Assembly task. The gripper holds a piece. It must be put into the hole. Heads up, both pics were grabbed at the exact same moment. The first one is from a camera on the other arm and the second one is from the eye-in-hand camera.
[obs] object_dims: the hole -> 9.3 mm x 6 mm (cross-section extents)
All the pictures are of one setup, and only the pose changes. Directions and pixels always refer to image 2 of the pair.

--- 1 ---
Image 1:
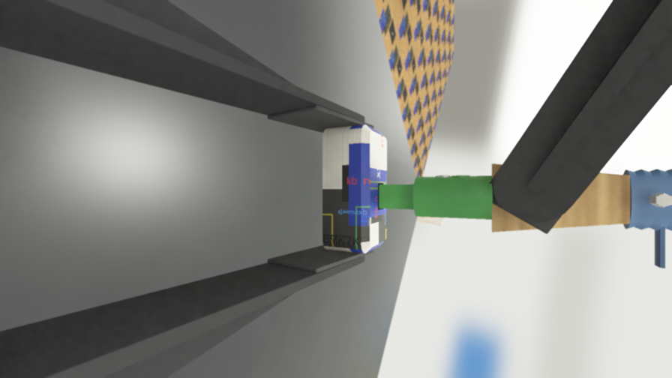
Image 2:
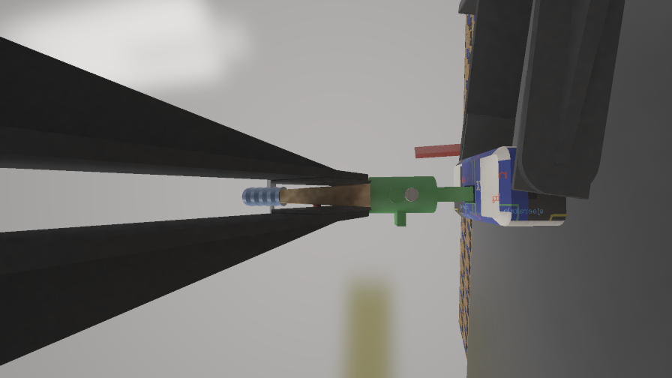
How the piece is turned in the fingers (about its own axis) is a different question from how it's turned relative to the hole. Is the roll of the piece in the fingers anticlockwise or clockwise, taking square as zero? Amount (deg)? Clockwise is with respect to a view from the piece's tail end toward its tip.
0°

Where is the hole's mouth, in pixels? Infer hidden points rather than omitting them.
(469, 194)

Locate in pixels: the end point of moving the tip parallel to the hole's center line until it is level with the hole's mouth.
(469, 194)

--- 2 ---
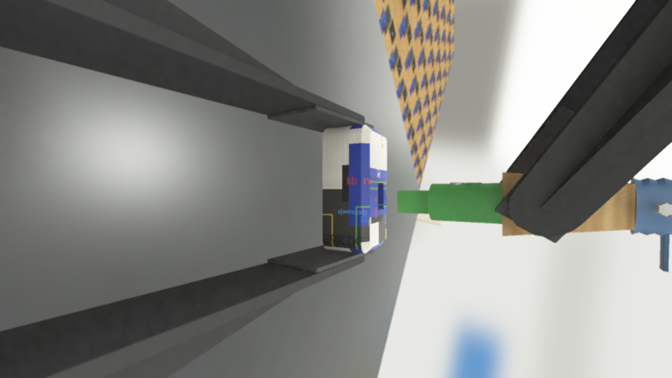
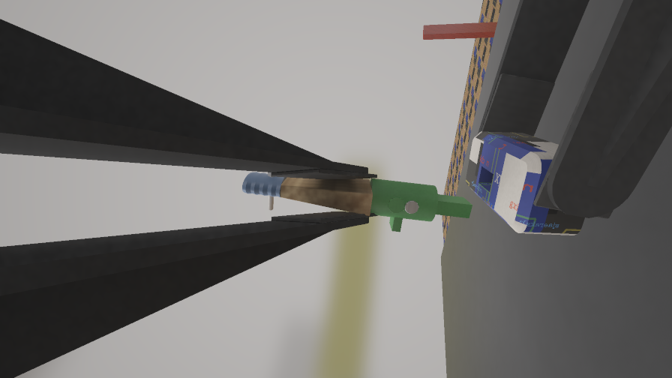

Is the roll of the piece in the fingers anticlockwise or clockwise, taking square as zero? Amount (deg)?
Clockwise, 18°

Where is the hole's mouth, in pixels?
(485, 178)

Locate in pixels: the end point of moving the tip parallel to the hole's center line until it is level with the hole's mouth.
(476, 207)

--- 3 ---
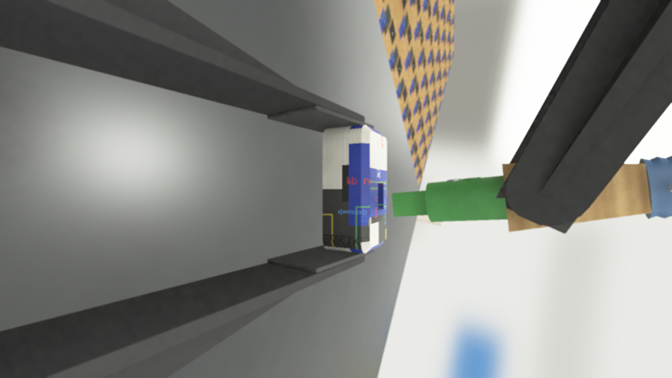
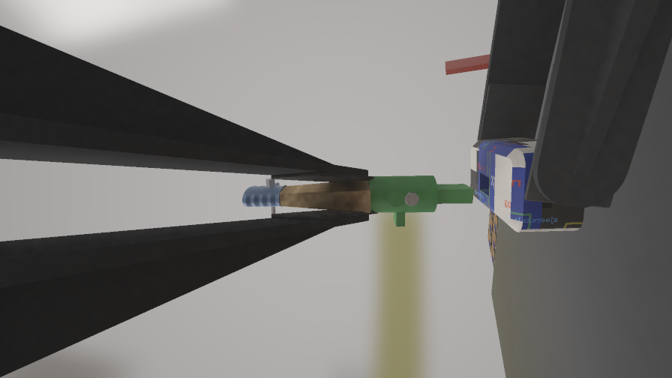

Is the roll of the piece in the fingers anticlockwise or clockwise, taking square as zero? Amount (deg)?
Clockwise, 14°

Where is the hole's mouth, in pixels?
(484, 184)

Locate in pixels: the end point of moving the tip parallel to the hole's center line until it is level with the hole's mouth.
(481, 192)

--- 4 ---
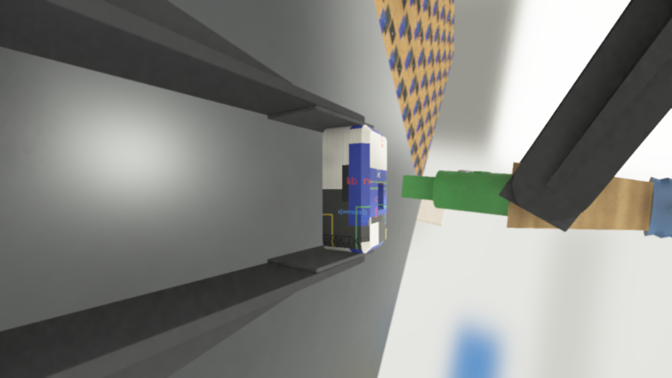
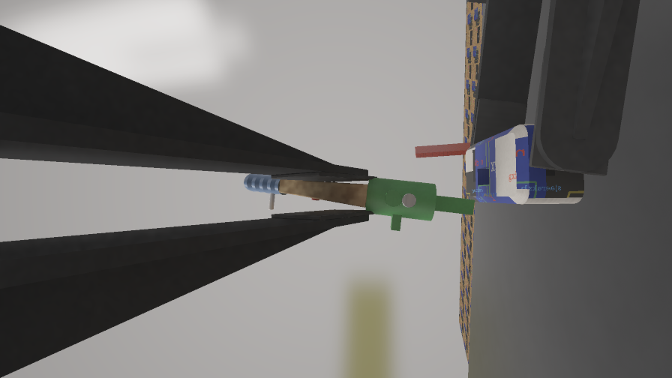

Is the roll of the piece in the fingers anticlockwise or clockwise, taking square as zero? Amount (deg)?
Clockwise, 2°

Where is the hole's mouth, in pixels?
(483, 176)

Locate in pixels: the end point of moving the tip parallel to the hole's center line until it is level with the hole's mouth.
(488, 206)

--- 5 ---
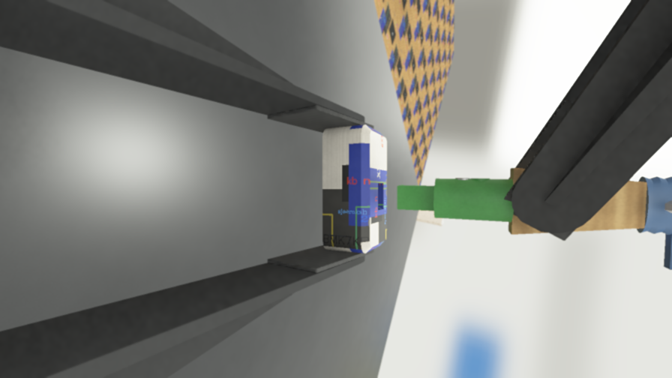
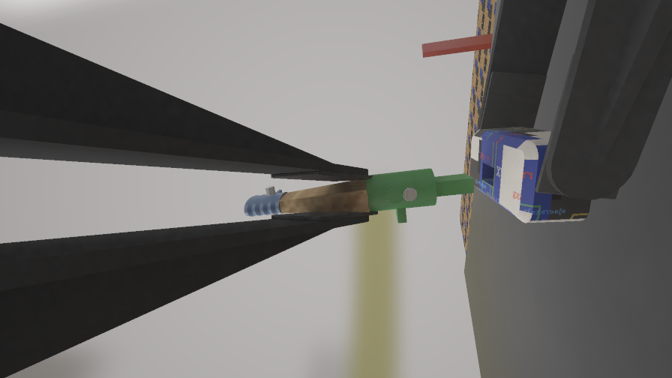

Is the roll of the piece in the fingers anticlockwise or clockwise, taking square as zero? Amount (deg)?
Clockwise, 15°

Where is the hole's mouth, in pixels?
(487, 174)

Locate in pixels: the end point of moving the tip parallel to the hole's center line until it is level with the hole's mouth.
(487, 181)
